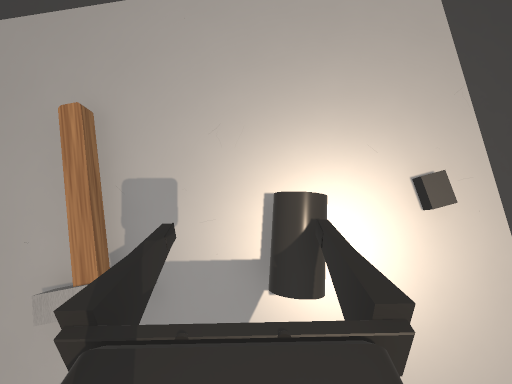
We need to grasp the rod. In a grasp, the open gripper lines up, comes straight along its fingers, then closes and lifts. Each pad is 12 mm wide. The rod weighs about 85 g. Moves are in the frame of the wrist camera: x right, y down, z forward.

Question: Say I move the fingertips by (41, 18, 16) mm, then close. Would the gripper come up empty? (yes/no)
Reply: no

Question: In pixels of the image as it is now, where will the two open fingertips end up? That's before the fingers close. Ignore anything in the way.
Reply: (237, 251) and (366, 248)
